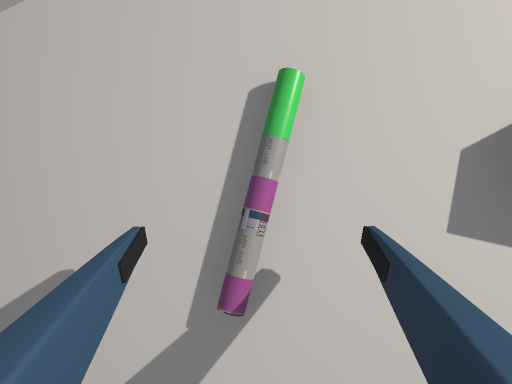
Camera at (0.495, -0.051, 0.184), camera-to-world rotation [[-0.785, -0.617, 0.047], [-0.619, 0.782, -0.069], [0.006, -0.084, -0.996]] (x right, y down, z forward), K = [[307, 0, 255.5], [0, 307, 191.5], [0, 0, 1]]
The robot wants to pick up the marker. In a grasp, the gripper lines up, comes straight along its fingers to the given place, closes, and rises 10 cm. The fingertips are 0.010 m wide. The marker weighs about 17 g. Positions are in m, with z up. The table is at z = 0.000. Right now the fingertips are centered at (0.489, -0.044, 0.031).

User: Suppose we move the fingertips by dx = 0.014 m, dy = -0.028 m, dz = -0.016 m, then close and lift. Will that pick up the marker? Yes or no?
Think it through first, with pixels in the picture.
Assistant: Open fingertips: (168, 176) and (360, 176)
Their height above the table: 0.015 m
Way in: clear.
The fingers overlap it by 0.003 m from their tips.
They meet a corner or a slope.
That's too steep for friction to hold.
Answer: No
